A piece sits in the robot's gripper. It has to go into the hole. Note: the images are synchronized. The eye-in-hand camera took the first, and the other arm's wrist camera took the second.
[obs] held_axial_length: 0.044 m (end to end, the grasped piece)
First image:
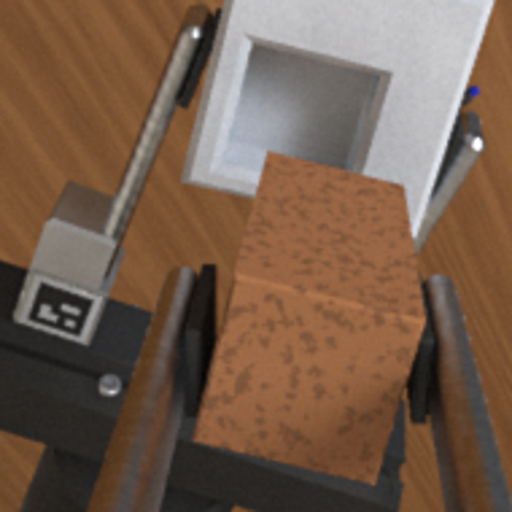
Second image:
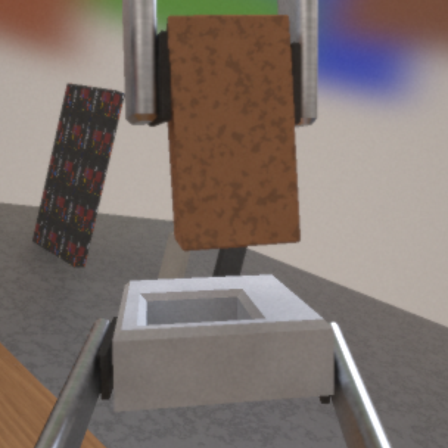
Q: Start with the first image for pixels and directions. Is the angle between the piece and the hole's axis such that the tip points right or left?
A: right

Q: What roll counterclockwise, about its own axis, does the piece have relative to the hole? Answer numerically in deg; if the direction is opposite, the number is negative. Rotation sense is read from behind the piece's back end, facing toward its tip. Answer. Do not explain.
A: 1

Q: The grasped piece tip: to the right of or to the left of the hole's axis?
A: right

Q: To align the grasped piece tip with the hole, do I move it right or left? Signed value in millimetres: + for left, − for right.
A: 4

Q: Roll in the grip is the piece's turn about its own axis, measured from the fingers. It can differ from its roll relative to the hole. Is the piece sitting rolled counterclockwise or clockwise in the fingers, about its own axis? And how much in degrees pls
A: 12° clockwise

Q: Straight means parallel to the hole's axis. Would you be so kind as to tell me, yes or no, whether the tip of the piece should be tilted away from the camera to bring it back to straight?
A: No

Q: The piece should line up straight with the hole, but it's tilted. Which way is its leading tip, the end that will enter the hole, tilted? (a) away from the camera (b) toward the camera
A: a

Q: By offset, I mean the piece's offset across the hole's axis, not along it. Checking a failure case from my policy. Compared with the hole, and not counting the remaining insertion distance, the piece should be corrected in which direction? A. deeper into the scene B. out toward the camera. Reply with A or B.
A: B

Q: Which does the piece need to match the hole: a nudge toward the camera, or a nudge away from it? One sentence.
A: It needs a nudge toward the camera.

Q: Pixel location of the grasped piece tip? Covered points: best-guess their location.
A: (318, 230)

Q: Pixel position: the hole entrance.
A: (299, 123)

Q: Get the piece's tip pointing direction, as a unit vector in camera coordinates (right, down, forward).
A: [0.03, -0.22, 0.97]

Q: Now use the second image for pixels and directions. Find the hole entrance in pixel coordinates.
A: (196, 304)

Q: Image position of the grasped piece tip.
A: (231, 241)

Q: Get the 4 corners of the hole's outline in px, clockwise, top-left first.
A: (146, 294), (237, 290), (256, 316), (145, 322)

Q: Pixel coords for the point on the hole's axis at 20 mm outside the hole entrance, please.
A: (195, 220)

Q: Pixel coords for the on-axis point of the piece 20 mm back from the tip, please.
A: (226, 147)

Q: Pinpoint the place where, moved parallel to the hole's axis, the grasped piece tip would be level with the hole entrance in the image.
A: (232, 317)

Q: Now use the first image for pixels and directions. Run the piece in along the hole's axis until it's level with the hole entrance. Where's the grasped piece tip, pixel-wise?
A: (319, 188)

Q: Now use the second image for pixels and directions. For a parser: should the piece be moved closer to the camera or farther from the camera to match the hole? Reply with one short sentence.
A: It should be moved farther from the camera.

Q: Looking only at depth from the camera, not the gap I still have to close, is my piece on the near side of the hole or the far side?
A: It's on the near side.
